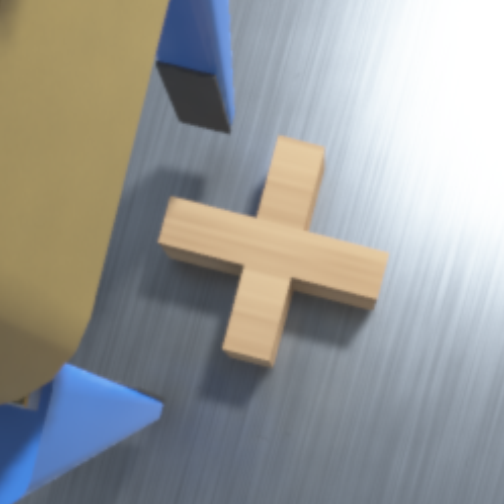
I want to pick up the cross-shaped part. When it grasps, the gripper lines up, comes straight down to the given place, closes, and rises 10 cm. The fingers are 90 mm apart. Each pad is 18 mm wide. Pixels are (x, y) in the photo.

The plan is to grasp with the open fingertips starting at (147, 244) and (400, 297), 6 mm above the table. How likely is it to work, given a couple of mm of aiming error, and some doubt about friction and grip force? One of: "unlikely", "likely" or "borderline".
likely
